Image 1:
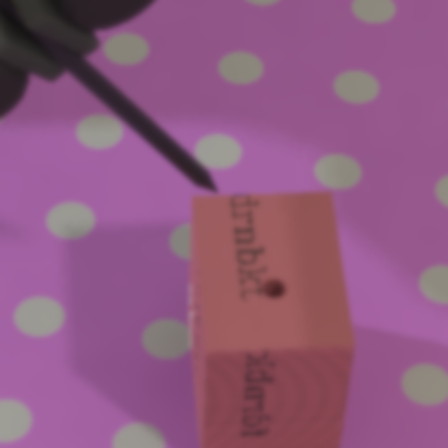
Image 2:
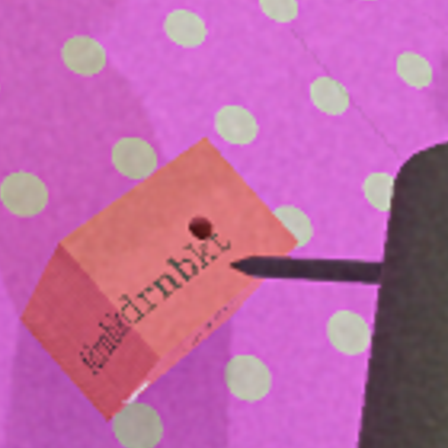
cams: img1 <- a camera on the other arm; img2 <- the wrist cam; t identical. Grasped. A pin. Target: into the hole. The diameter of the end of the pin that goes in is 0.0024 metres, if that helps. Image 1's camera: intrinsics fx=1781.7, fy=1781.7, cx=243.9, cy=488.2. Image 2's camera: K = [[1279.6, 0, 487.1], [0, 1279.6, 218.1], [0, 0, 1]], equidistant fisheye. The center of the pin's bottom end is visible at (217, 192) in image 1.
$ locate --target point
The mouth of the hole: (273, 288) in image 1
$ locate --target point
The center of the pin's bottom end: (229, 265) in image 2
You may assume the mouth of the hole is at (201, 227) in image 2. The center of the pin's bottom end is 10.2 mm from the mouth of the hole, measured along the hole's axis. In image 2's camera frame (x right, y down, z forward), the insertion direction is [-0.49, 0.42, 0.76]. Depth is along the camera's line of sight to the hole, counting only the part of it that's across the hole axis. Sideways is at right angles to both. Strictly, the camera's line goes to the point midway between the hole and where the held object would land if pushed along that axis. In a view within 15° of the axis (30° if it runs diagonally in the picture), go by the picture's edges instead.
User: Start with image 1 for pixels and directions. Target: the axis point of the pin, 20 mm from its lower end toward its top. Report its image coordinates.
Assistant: (120, 104)
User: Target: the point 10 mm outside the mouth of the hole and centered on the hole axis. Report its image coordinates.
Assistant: (278, 232)
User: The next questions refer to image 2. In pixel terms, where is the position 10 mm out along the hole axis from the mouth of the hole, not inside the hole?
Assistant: (228, 191)
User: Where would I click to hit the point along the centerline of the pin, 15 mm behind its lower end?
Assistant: (333, 270)
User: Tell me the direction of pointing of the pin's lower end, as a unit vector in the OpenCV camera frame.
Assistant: [-0.84, -0.01, 0.55]
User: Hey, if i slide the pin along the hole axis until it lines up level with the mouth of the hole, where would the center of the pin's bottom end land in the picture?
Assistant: (200, 299)
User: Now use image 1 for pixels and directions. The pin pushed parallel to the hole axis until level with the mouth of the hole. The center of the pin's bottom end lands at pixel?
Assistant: (215, 249)
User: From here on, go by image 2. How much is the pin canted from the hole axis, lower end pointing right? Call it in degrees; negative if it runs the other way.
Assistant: -34
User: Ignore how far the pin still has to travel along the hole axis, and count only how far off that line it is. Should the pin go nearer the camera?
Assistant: No
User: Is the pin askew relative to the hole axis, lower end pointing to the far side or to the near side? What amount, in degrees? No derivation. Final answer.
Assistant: 1° to the far side
